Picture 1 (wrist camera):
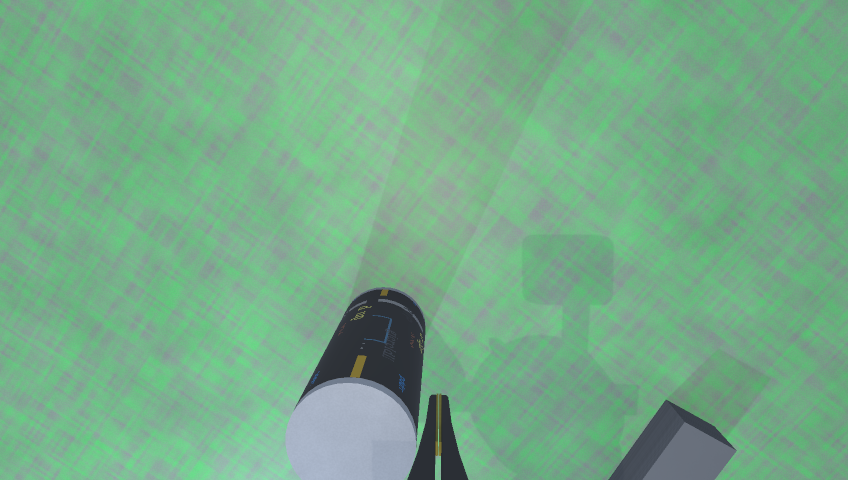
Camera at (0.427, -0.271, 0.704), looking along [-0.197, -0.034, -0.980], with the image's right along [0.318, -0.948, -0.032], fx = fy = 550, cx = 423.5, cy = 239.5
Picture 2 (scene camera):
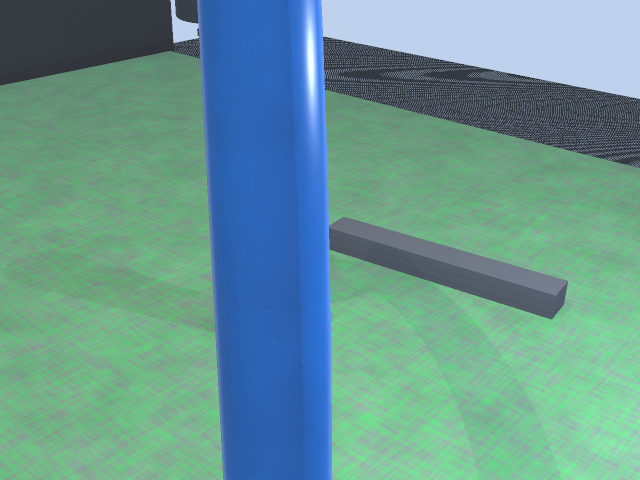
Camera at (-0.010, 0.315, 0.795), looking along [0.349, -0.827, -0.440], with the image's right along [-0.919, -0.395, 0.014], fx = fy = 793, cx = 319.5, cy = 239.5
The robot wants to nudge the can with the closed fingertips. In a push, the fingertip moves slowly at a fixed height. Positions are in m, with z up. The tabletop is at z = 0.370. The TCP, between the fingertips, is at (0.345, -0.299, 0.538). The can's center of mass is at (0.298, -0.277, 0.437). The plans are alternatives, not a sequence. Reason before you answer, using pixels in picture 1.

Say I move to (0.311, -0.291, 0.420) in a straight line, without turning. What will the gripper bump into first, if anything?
Path of the gripper's tip: (438, 399) to (406, 345)
Height above the table: 0.168 m to 0.050 m
After 0.069 m, a finger hits the can at (399, 405).
Answer: The can

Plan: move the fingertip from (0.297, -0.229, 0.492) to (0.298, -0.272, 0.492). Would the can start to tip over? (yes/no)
Center of mass: (371, 372)
Path: (245, 393) to (344, 425)
The push is 0.122 m up, and the edge of the base is 0.026 m past the center of mass.
Tipping takes table friction over about 0.2, and most tables have more.
Answer: yes
